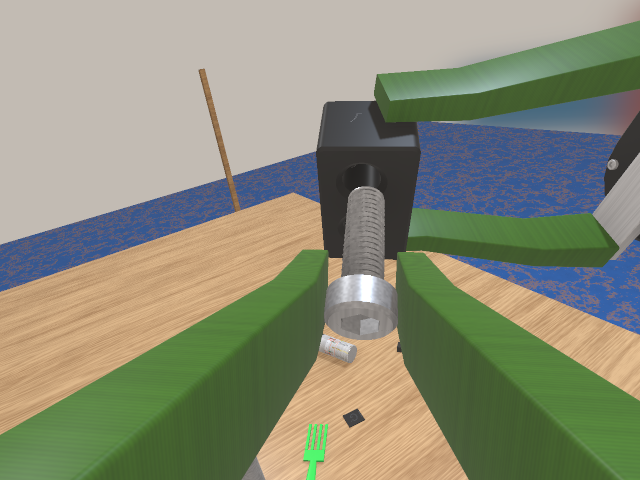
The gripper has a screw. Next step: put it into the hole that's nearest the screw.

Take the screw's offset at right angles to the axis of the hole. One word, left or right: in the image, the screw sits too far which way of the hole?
right
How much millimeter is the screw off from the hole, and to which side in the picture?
1.6 mm to the right
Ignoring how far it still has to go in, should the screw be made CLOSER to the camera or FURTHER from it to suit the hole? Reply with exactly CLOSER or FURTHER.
CLOSER
